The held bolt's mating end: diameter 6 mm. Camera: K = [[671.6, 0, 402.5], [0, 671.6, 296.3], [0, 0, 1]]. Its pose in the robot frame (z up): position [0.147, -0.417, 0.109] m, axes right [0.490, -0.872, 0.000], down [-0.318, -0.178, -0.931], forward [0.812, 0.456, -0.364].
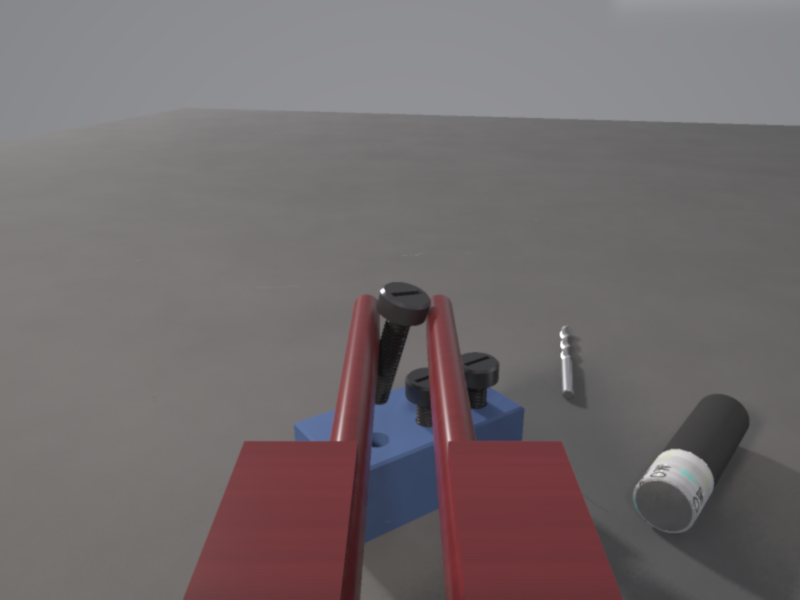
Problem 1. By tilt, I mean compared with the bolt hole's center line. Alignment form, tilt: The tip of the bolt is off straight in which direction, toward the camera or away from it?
The tip is off straight by 7° away from the camera.
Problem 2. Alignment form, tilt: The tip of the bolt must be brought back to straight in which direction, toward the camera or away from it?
The tip must be brought back 7° toward the camera.
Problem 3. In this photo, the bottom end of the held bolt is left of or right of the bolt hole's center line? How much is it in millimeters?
Right, 0.1 mm
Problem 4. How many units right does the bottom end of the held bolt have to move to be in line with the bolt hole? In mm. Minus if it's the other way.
-0.1
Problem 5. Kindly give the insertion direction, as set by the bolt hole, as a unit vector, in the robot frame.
[0.00, 0.00, -1.00]
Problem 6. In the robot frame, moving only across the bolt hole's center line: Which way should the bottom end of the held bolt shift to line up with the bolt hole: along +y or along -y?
-y
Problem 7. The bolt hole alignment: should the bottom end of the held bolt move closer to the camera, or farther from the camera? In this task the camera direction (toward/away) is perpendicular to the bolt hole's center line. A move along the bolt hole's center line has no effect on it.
Closer
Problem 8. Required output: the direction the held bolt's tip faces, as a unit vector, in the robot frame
[-0.03, 0.27, -0.96]
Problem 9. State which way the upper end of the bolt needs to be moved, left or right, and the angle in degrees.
Left, 14 degrees
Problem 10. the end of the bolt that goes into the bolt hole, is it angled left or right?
left
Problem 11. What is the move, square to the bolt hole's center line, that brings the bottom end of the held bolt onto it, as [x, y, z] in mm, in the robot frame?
[-4.2, -2.5, 0.0]
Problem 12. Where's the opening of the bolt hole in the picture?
[376, 439]
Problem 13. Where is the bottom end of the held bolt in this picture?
[376, 397]
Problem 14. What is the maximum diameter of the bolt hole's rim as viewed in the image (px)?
27 px
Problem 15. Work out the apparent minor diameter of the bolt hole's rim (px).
15 px
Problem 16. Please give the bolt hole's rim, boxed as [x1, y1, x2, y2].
[363, 432, 389, 447]
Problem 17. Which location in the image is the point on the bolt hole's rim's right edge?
[389, 439]
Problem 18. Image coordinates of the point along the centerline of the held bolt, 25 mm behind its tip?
[402, 308]
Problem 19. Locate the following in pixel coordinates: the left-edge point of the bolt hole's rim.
[363, 440]
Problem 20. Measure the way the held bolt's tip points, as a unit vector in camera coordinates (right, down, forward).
[-0.25, 0.86, 0.45]
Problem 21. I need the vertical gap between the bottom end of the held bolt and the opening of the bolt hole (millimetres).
8.5 mm
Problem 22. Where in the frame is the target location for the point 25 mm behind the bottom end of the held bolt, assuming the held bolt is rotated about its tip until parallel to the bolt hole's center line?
[374, 299]
